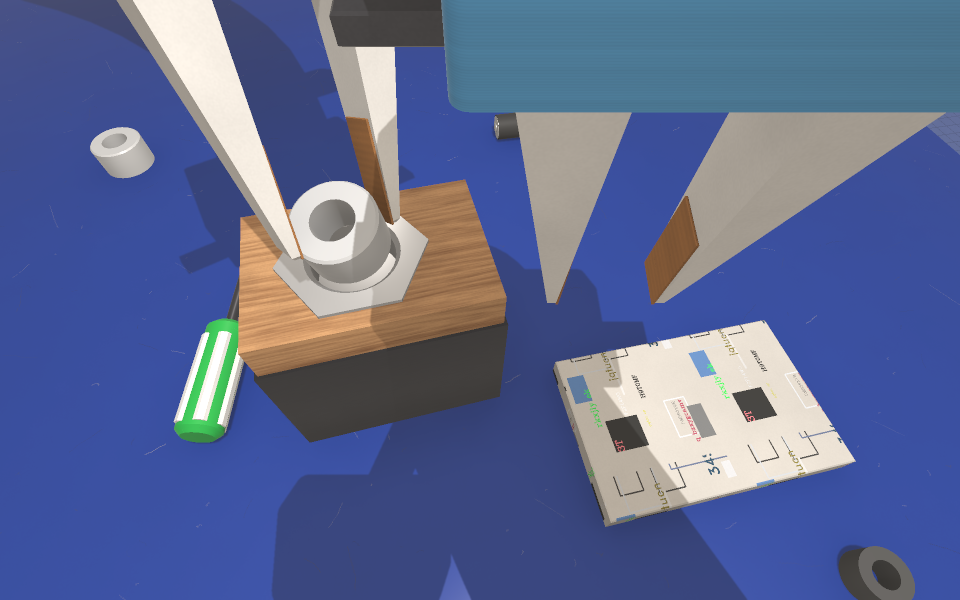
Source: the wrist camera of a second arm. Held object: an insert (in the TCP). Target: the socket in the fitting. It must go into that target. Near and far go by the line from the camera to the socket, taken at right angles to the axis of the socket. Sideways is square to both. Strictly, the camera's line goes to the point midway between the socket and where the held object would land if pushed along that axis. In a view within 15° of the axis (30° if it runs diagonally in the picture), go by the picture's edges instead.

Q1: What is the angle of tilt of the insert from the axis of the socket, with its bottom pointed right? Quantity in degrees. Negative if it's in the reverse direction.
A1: 9

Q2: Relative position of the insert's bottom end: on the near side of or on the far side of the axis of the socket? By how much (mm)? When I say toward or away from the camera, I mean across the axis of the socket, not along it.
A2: 0.0 mm

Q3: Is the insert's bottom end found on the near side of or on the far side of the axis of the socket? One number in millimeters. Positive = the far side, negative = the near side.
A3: 0.0

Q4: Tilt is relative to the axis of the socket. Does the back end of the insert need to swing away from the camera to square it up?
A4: Yes

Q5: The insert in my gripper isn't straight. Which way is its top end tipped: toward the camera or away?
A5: Toward the camera.
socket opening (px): (352, 253)
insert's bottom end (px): (349, 244)
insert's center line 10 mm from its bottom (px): (341, 232)
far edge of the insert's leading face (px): (336, 210)
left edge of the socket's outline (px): (309, 265)
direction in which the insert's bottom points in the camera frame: [0.04, 0.31, 0.95]
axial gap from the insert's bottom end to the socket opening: 5.5 mm
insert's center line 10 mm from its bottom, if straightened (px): (343, 226)
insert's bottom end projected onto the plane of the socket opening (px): (352, 253)
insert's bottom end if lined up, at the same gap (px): (349, 244)
